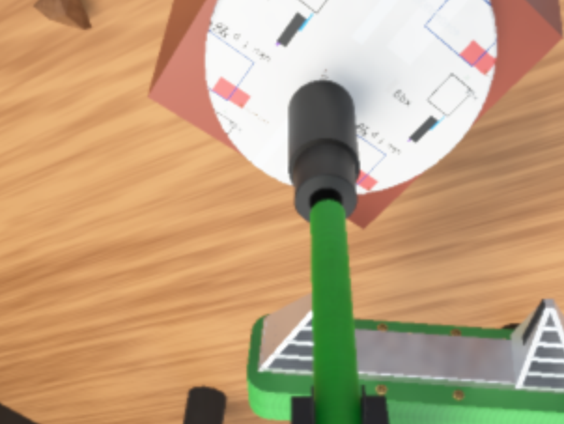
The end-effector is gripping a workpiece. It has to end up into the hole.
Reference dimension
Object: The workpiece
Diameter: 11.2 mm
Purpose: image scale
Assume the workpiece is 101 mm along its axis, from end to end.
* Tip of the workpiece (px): [327, 215]
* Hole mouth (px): [325, 201]
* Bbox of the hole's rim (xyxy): [308, 187, 343, 215]
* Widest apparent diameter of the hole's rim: 34 px
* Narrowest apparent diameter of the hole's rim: 28 px
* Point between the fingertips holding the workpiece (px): [337, 403]
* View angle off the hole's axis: 39°
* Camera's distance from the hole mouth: 24.2 cm
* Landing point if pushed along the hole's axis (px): [326, 189]
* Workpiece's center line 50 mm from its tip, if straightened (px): [334, 336]
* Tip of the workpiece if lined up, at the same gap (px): [327, 227]

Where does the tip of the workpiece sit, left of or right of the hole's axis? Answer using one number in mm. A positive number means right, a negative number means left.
0.4

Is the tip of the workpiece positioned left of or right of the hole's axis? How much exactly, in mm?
Right, 0.4 mm

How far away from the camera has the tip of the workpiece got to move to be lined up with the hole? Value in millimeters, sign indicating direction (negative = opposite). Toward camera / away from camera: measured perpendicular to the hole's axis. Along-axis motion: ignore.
4.8

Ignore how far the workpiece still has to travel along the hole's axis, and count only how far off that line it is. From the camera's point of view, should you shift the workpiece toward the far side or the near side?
The far side

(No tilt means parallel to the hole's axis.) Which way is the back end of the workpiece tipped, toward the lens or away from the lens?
Toward the lens

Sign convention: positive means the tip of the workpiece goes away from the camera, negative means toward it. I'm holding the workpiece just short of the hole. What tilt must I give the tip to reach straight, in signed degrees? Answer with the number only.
-7
